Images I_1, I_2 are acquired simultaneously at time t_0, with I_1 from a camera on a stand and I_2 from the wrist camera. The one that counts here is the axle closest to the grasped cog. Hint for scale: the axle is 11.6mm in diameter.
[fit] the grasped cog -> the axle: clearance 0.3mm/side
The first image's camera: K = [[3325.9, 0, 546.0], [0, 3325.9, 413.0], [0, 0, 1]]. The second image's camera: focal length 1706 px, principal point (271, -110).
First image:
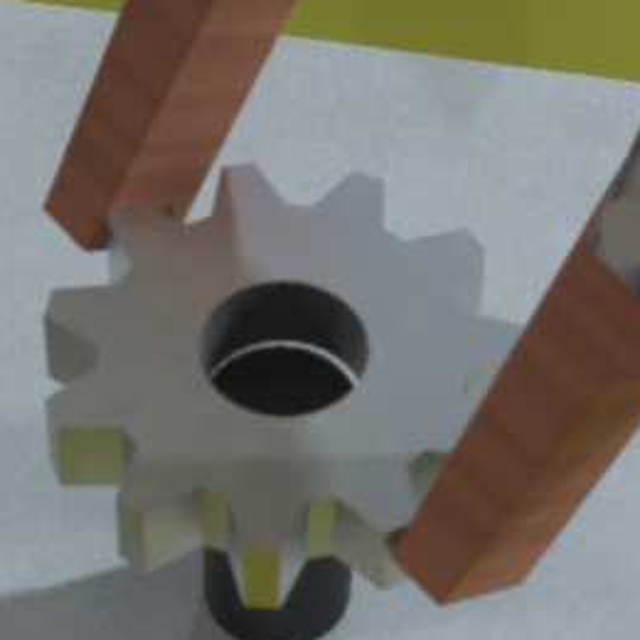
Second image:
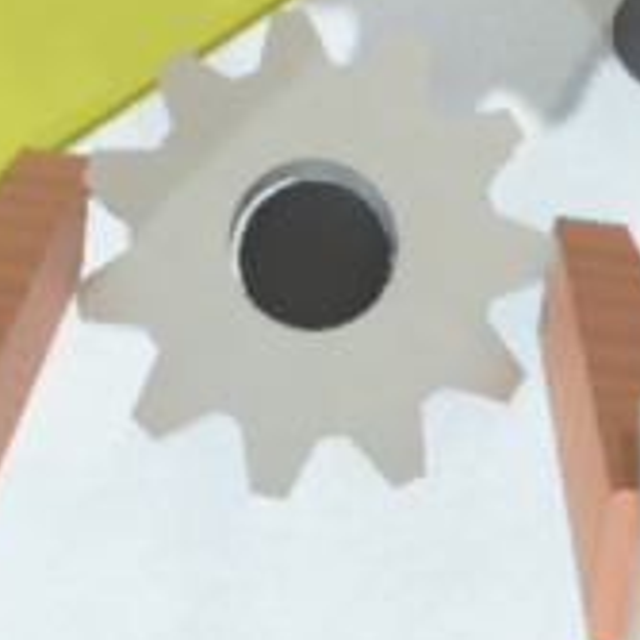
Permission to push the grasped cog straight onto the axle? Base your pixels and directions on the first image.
Yes. It's lined up and straight, so push it straight on.
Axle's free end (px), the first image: (280, 408)
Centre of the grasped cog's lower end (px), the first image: (283, 408)
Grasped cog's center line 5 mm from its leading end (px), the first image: (283, 367)
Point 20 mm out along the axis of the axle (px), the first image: (282, 236)
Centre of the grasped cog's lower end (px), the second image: (311, 256)
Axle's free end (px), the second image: (314, 256)
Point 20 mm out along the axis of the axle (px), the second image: (319, 215)
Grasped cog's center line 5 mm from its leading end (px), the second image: (312, 247)
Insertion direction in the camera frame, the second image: [0.01, 0.33, 0.94]
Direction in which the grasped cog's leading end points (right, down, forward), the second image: [0.01, 0.33, 0.94]
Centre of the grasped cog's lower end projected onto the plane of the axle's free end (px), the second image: (311, 257)
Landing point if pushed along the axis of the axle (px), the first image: (283, 409)
